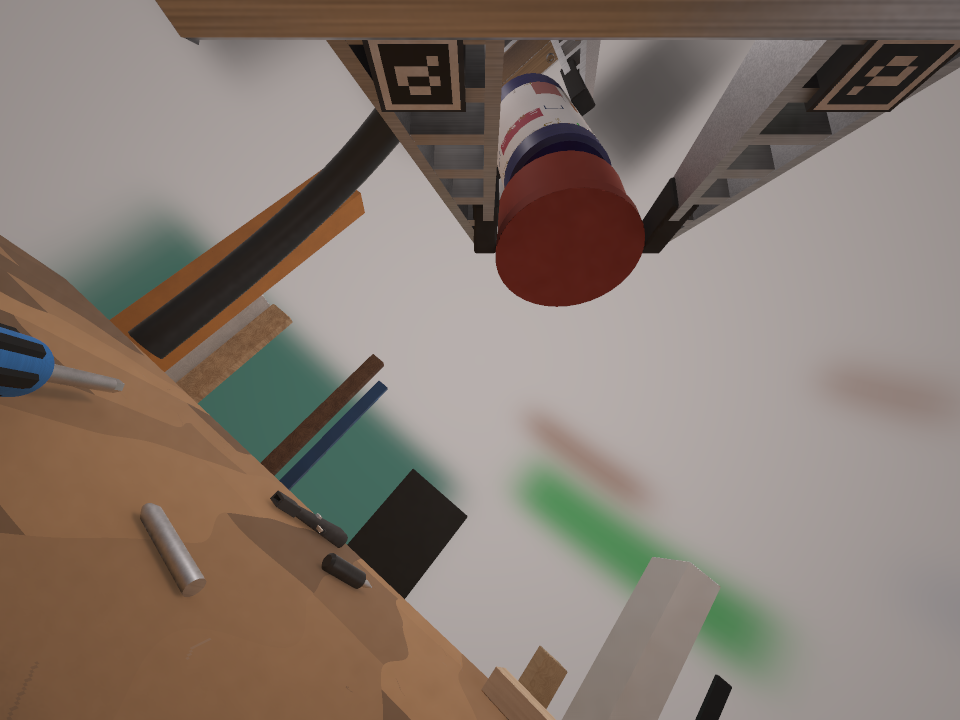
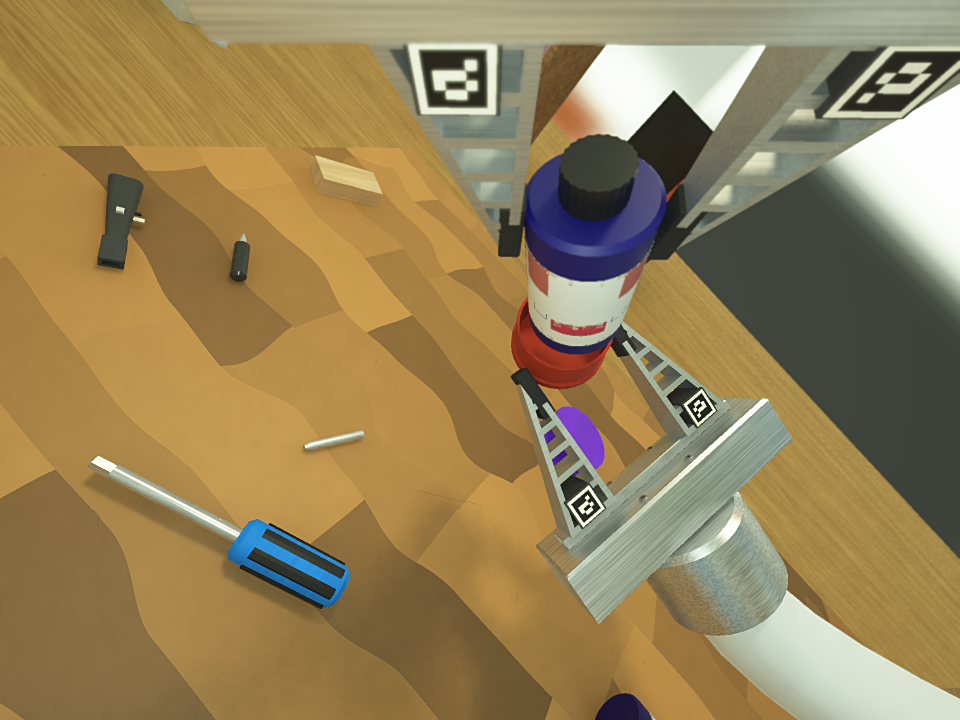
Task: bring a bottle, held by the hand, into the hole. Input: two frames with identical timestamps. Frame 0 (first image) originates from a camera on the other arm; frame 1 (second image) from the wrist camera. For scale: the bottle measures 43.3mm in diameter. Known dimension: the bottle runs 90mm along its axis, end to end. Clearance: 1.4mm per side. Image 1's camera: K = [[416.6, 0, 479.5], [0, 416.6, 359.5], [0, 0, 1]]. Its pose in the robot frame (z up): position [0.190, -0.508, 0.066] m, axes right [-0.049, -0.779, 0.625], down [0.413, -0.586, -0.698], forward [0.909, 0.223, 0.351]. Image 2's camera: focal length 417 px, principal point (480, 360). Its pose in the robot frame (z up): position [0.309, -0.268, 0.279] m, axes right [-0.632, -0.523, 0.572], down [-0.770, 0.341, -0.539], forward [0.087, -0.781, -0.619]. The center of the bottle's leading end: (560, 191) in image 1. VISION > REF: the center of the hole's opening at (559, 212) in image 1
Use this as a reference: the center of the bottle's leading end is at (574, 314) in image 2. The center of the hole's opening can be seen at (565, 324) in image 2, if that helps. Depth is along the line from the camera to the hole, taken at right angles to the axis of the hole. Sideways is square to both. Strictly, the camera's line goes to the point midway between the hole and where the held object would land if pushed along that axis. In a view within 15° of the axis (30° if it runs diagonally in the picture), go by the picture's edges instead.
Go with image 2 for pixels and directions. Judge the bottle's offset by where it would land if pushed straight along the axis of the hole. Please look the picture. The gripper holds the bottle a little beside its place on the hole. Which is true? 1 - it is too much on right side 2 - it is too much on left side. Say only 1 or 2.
1
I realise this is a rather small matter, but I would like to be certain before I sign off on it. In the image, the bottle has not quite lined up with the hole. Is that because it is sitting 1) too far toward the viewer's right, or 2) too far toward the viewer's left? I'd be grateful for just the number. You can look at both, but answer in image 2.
1
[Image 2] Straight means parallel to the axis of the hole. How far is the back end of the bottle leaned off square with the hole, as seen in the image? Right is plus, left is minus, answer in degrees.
-6°
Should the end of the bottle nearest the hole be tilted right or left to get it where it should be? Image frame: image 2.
left
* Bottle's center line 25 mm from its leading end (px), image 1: (548, 164)
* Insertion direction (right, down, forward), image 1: [0.01, 0.80, -0.60]
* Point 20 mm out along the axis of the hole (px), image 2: (572, 304)
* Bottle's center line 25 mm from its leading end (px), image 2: (578, 286)
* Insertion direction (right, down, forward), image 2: [0.02, 0.37, 0.93]
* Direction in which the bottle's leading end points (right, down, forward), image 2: [0.13, 0.37, 0.92]
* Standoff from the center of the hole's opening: 11.6 mm
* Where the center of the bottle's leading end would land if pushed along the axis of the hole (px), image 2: (570, 325)
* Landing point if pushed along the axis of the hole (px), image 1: (564, 208)
